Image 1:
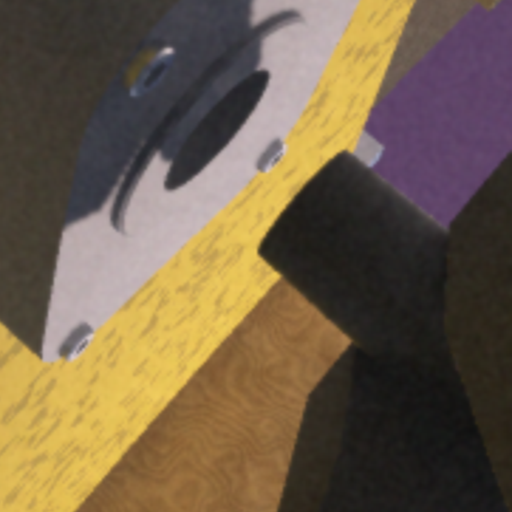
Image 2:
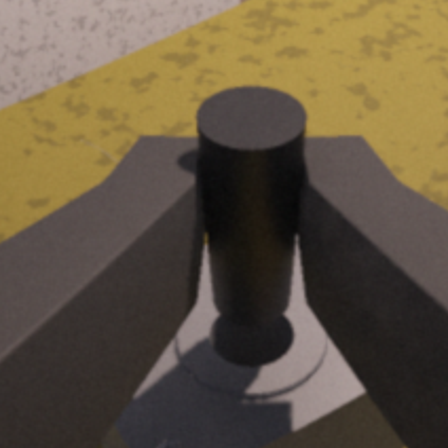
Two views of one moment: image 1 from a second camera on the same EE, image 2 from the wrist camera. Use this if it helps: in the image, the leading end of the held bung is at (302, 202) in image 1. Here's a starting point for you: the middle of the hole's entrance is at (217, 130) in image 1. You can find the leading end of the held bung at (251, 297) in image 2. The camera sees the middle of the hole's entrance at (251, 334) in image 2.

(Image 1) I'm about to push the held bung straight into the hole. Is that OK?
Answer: Yes. It's lined up and straight, so guide it straight in.
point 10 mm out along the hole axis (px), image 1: (297, 198)
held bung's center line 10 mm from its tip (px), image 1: (384, 271)
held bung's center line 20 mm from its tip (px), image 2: (251, 212)
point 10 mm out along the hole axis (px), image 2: (251, 299)
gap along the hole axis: 1.06 cm
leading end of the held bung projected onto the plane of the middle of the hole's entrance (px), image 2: (251, 334)
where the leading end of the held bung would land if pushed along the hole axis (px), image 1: (217, 130)
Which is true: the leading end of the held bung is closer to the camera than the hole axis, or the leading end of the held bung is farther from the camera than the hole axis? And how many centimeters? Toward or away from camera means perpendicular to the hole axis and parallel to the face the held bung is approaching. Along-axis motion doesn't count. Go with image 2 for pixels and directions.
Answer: 0.00 cm
